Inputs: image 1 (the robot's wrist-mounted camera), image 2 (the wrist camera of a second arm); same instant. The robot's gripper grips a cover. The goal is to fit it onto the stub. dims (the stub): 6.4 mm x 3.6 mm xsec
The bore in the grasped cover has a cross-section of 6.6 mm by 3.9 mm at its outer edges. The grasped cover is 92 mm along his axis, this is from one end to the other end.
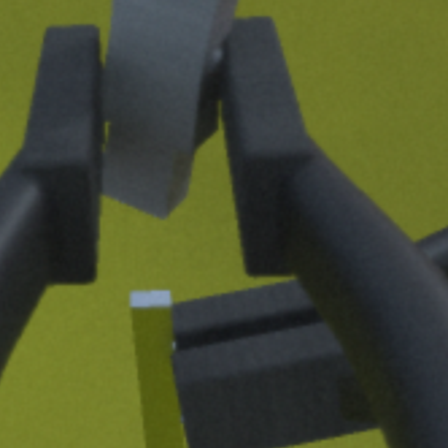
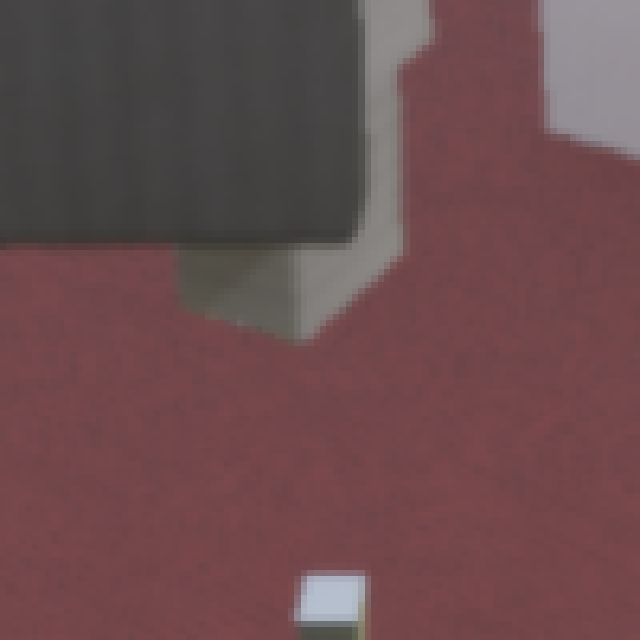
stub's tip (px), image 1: (150, 298)
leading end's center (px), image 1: (143, 195)
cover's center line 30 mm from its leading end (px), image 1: (173, 12)
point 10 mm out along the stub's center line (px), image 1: (144, 245)
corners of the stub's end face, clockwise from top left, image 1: (130, 292), (169, 289), (170, 304), (130, 307)
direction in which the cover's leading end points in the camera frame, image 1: [-0.14, 0.93, 0.35]
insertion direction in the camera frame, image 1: [0.09, 0.93, 0.36]
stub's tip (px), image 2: (331, 597)
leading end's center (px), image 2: (292, 281)
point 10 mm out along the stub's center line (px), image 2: (325, 444)
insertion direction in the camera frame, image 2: [0.03, 0.89, 0.45]
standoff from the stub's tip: 20.2 mm
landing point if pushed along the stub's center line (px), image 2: (305, 601)
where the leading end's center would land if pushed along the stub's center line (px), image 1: (154, 304)
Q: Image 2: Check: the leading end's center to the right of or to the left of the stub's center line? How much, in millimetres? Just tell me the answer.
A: left, 1.6 mm
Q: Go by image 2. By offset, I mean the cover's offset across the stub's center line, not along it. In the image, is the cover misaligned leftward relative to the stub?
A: Yes
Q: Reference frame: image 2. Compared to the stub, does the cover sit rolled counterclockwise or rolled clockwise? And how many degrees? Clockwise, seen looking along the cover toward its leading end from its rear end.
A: clockwise, 27.6°
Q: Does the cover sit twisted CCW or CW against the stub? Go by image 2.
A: It sits twisted 27.6° CW.
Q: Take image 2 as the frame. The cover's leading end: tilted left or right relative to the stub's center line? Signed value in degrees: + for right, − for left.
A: 0.8
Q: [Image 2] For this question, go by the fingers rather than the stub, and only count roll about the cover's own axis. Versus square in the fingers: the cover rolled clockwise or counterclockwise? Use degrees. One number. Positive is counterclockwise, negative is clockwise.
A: -27.6
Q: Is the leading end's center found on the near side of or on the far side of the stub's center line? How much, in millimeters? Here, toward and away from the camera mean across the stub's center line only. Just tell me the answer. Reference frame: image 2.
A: near side, 0.4 mm
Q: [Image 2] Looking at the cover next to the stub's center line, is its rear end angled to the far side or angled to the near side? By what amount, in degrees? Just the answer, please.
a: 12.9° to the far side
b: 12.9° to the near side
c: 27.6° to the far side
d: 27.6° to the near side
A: b
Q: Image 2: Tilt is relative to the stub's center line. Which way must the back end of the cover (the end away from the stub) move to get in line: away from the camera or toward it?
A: Away from the camera
